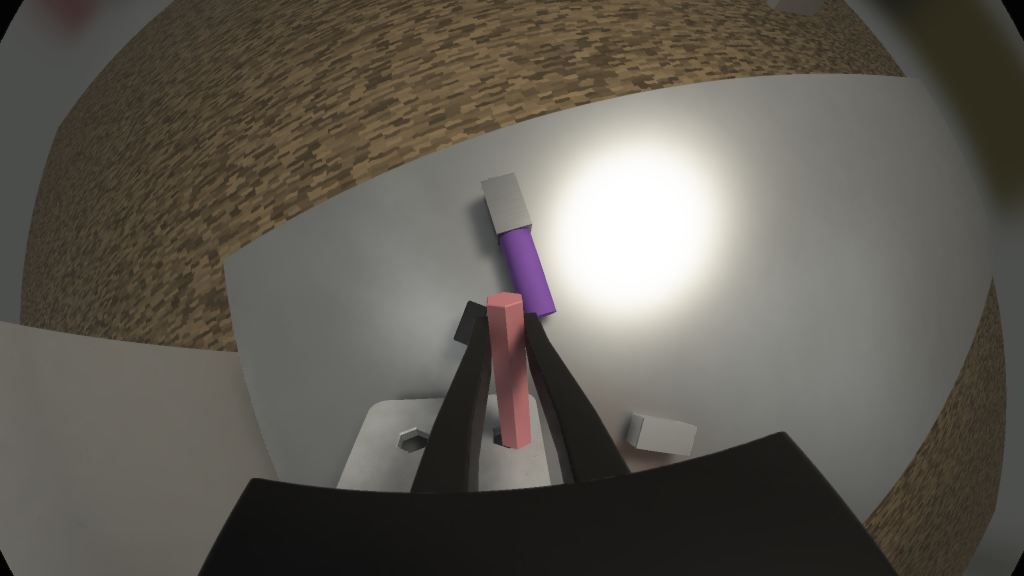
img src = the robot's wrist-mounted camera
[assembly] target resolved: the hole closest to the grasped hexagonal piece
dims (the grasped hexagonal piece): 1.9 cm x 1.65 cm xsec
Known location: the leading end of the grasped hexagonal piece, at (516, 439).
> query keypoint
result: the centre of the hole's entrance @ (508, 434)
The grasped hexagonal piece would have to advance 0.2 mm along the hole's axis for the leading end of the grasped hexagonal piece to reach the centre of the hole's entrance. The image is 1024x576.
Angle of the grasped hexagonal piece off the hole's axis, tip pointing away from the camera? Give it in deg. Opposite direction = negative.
0.0
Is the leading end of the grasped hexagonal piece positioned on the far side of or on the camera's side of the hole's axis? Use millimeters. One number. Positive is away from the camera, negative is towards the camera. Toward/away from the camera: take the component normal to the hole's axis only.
-4.9
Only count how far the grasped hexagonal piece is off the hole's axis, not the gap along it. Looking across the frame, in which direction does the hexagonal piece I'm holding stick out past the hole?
To the right.
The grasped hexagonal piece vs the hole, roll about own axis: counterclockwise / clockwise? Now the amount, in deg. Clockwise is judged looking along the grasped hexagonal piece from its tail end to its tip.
0.0°
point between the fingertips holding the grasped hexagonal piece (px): (506, 328)
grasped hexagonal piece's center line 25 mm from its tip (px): (513, 406)
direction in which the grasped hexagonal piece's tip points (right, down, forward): [0.07, 0.93, 0.36]
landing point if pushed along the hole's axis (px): (516, 439)
